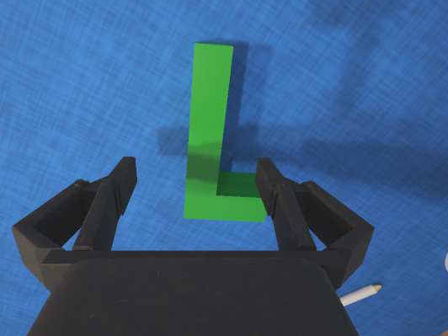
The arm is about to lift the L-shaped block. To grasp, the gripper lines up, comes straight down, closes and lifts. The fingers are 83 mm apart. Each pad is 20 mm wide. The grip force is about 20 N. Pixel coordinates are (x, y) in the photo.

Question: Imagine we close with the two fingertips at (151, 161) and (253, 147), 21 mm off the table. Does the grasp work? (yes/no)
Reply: yes
